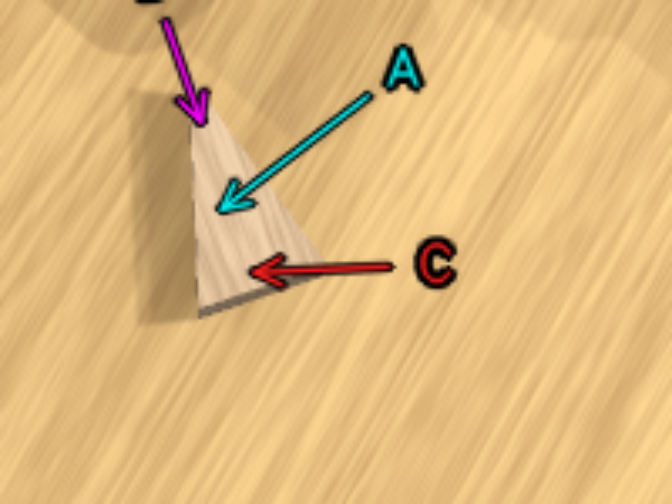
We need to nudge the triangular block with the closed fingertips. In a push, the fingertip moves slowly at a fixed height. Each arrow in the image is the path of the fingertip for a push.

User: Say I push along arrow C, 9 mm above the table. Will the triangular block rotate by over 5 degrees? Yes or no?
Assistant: Yes
